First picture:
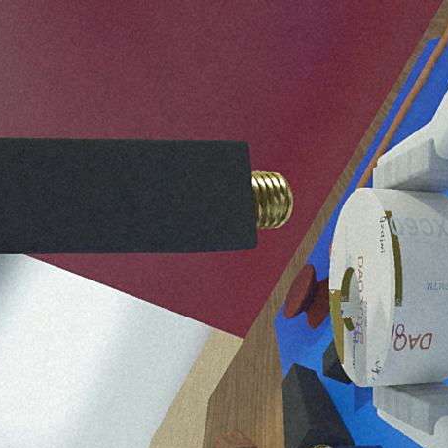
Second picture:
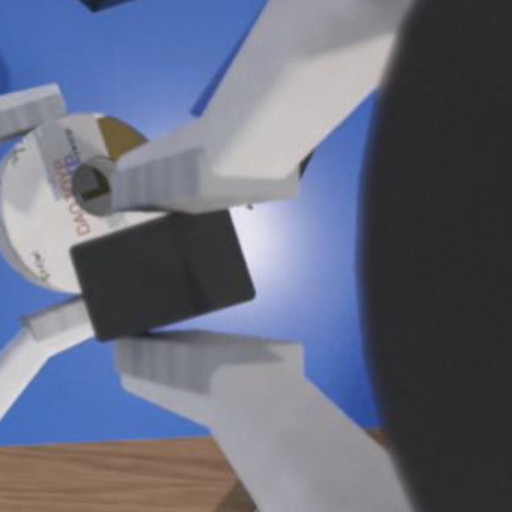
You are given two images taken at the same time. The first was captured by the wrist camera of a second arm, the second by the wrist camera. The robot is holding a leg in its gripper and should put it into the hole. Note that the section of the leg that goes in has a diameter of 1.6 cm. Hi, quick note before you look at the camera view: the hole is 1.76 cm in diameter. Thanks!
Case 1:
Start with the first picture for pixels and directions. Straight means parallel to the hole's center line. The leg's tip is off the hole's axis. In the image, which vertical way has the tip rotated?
Up
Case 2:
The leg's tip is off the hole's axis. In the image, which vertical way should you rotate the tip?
Down
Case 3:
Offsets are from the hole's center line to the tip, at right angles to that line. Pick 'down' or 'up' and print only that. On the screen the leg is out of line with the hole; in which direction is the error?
up
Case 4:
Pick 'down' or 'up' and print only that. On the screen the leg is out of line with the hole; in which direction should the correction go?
down
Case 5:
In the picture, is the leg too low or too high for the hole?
It's too high in the picture.
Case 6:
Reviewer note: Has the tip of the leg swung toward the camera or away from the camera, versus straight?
The tip has swung 30° away from the camera.
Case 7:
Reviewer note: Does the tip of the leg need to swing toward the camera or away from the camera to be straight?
The tip needs to swing 30° toward the camera.
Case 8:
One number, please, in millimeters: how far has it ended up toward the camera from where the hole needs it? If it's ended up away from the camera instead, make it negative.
-15.4 mm
